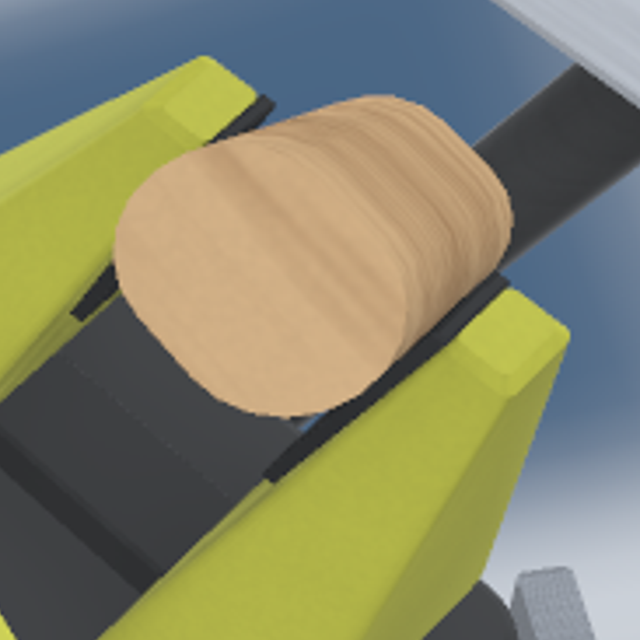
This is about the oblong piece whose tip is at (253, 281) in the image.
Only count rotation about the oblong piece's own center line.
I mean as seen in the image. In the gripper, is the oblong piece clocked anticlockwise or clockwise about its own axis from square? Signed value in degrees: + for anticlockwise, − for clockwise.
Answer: -8.3
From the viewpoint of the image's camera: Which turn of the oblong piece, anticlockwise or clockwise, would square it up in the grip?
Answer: Anticlockwise
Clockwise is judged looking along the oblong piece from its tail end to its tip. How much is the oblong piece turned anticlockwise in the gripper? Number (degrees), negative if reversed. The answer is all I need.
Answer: 8.3
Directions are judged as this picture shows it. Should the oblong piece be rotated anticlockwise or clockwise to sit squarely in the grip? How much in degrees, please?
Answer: 8.3° anticlockwise
